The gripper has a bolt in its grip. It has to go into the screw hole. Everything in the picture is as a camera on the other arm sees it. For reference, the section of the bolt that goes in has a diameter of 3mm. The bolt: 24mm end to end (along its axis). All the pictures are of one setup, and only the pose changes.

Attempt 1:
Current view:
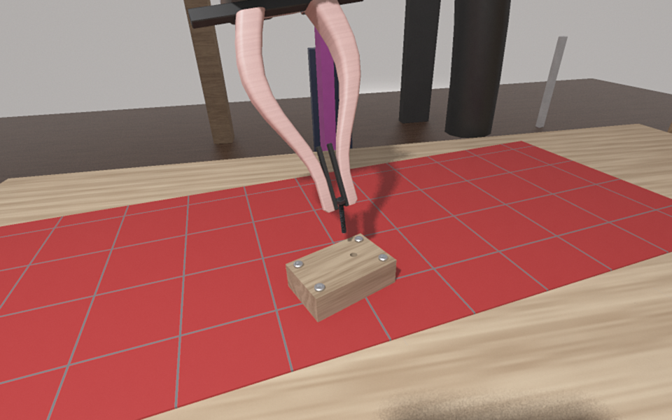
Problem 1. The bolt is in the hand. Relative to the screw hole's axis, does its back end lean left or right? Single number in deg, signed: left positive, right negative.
4
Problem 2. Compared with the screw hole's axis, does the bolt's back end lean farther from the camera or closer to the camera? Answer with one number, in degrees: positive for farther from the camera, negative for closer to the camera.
-6
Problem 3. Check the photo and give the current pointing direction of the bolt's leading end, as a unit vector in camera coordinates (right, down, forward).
[0.10, 0.81, 0.58]

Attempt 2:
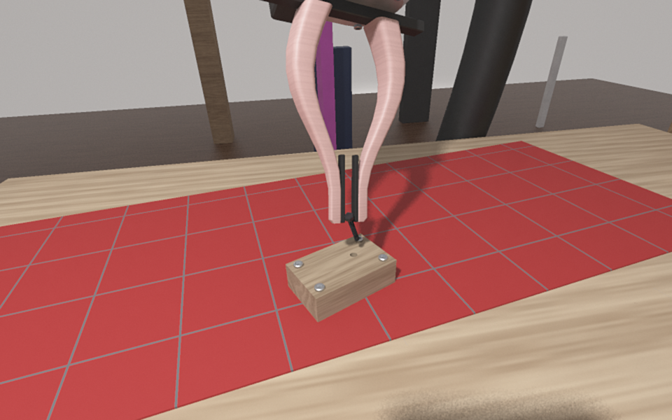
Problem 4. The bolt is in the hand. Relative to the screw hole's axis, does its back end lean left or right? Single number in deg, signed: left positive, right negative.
11
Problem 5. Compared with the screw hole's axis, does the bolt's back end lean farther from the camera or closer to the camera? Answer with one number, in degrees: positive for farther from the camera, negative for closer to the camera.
-23
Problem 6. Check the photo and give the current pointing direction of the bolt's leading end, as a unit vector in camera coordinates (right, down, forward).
[0.24, 0.59, 0.77]

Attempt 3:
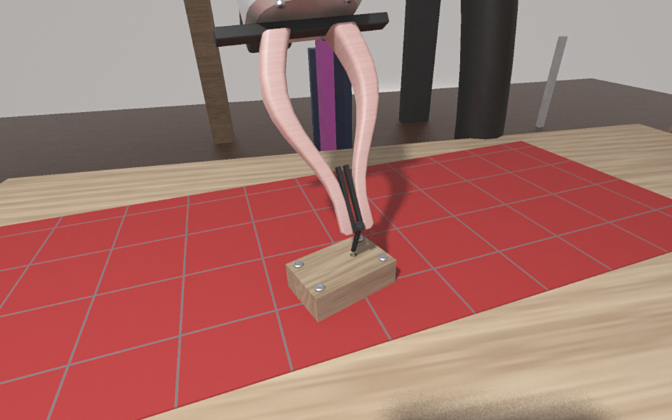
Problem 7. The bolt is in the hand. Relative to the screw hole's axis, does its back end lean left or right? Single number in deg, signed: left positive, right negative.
-9
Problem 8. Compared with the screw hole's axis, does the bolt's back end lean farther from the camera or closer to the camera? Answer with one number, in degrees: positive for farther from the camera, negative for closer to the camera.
-18
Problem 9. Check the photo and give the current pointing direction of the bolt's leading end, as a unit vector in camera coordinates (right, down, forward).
[-0.12, 0.66, 0.74]

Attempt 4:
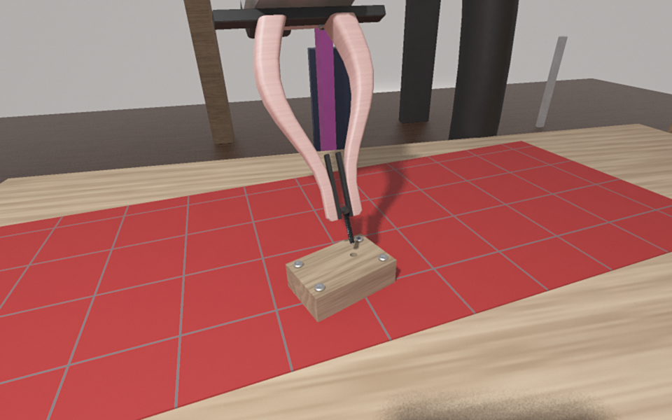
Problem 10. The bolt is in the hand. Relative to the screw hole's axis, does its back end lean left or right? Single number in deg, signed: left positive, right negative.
10
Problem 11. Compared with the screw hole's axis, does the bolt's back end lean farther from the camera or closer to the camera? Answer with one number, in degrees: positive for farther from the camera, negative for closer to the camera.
-2
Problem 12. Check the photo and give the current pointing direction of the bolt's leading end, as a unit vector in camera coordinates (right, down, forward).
[0.20, 0.84, 0.51]

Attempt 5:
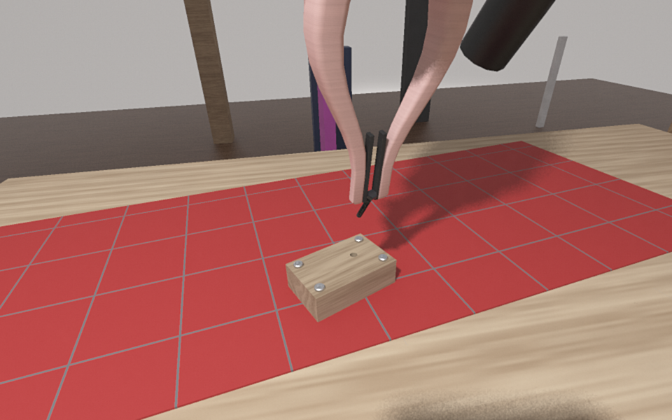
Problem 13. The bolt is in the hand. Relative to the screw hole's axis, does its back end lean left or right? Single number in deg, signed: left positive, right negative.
-16
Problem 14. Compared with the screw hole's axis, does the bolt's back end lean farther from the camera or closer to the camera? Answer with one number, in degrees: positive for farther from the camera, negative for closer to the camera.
-32
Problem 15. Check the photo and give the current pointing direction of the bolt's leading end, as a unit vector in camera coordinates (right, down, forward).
[-0.22, 0.46, 0.86]

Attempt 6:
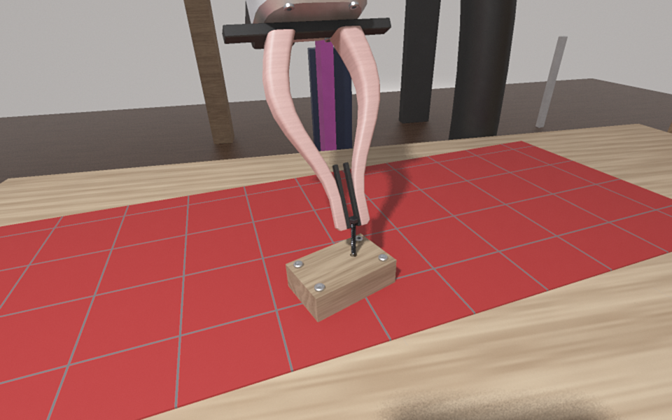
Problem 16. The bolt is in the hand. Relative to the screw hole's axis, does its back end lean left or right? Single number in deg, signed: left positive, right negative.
0
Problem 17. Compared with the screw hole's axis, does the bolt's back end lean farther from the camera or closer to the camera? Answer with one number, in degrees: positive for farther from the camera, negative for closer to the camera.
0
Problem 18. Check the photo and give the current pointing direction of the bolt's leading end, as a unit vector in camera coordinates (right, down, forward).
[0.03, 0.87, 0.50]

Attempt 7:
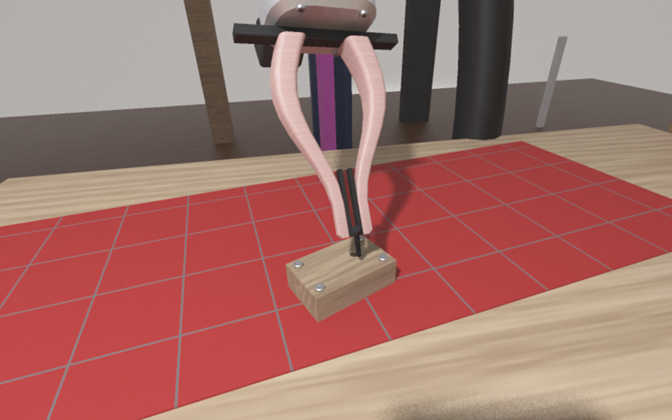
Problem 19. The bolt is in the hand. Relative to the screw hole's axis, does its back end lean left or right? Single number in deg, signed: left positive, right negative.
4
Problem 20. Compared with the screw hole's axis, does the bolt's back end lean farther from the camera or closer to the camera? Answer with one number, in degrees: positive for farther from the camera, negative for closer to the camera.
-18
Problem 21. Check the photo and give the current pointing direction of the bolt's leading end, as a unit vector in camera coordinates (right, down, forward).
[0.12, 0.67, 0.73]
